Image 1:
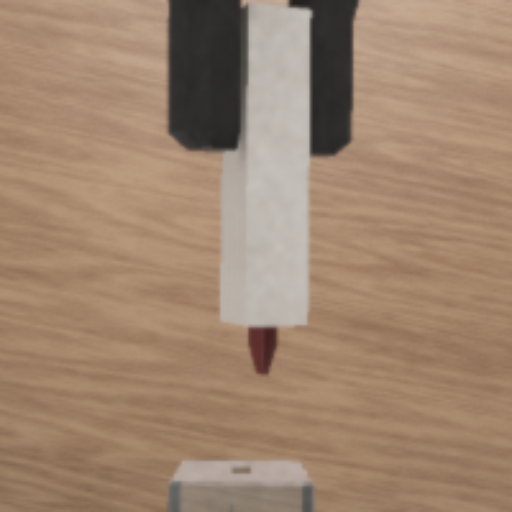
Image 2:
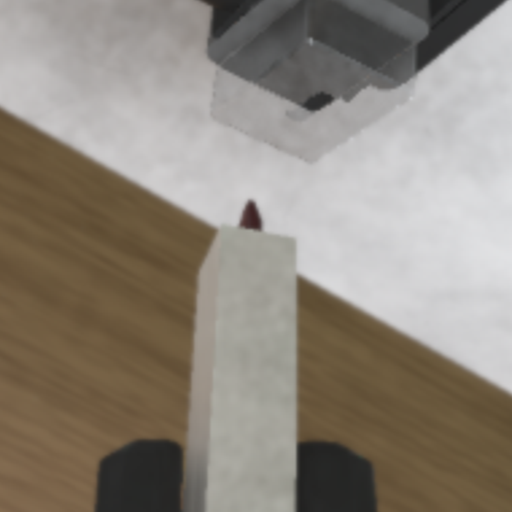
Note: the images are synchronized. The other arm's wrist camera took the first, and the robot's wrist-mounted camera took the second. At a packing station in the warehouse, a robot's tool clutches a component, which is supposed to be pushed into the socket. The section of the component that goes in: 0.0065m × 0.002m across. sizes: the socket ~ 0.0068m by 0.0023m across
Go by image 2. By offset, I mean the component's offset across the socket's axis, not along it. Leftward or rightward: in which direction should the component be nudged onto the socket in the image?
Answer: Rightward
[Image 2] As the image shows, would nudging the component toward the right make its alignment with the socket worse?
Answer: No
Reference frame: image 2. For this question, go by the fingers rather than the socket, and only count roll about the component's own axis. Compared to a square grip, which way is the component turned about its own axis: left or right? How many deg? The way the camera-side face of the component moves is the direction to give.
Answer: right, 14 deg
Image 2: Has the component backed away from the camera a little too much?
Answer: Yes
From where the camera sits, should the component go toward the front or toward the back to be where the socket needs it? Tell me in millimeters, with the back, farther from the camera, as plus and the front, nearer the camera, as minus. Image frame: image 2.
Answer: -4.6 mm
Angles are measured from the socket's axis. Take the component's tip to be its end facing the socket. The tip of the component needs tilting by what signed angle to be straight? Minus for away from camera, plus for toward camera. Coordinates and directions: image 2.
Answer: +5°
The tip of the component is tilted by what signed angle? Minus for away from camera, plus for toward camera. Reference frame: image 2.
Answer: -5°
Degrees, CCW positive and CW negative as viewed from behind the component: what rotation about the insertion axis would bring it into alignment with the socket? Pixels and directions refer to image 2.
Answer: -19°
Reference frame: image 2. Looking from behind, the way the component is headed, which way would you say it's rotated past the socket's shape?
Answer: Counterclockwise.
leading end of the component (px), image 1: [261, 373]
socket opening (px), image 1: [241, 470]
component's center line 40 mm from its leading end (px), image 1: [265, 62]
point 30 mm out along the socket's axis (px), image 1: [243, 216]
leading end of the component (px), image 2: [248, 206]
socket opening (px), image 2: [310, 107]
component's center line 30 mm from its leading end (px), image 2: [238, 468]
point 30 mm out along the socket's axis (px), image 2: [292, 357]
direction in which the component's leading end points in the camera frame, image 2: [0.05, -0.71, 0.70]
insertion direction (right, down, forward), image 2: [0.11, -0.77, 0.63]
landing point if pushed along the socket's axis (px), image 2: [257, 124]
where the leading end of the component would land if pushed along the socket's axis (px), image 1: [261, 463]
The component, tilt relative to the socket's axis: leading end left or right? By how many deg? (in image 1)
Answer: 0 deg
